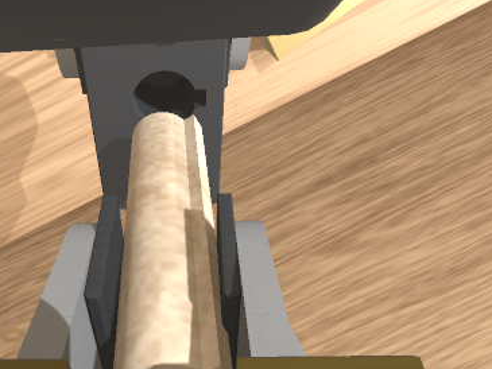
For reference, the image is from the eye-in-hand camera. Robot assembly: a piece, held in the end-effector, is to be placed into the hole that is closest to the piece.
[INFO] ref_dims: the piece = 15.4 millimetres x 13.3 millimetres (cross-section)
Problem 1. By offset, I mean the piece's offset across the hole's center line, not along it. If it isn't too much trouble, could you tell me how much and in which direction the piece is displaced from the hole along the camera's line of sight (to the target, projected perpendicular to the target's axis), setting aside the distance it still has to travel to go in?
4 mm away from the camera
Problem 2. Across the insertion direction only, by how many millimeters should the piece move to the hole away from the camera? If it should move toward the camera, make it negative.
-4 mm
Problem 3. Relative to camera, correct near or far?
Near
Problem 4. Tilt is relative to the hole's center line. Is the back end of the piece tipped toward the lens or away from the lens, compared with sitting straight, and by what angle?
Toward the lens, 5°
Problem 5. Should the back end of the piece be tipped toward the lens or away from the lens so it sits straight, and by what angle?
Away from the lens, 5°
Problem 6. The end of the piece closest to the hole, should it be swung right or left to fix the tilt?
It should be swung left.
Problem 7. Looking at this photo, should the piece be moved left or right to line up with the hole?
It should be moved right.
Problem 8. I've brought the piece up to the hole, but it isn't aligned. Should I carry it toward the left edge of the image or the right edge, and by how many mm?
The right edge, 1 mm
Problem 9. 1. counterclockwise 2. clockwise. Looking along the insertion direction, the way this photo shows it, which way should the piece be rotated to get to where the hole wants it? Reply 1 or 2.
2
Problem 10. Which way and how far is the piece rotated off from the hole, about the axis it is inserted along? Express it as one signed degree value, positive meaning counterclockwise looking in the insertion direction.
+30°
